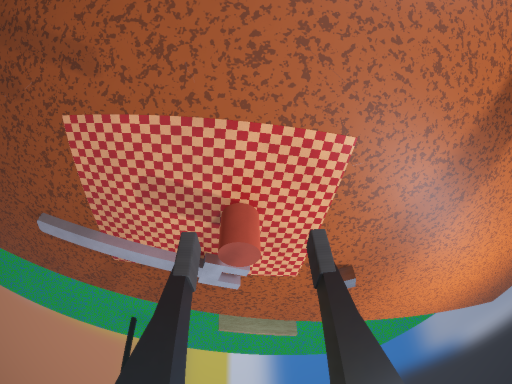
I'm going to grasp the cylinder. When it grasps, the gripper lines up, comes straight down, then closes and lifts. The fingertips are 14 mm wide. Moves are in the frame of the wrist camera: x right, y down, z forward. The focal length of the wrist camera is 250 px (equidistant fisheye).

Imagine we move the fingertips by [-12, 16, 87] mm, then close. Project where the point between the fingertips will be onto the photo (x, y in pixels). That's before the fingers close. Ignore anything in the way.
[241, 239]

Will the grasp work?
Yes.

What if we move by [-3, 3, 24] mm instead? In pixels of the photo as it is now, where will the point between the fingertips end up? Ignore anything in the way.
[249, 237]

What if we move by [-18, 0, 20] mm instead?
[226, 234]

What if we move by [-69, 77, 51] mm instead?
[175, 312]

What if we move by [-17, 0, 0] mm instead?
[223, 240]

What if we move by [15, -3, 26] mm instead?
[275, 229]

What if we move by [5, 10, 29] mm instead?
[261, 246]

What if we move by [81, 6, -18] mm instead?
[395, 251]

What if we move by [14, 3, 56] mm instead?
[271, 231]
